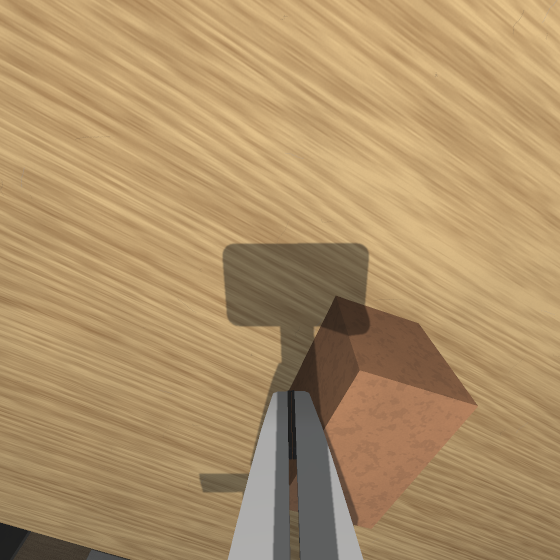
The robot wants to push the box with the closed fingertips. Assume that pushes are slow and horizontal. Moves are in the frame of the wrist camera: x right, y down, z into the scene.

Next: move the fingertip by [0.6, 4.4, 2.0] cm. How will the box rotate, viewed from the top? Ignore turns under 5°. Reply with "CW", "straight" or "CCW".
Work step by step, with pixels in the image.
The push goes from [291, 396] to [302, 470].
In the image, it goes mostly down.
The center of mass is at [353, 408]. Projected to the push's height, it's at [364, 453].
The push's line passes left of the center of mass.
Pushing down, left of the center of mass, turns it counterclockwise.
Answer: CCW
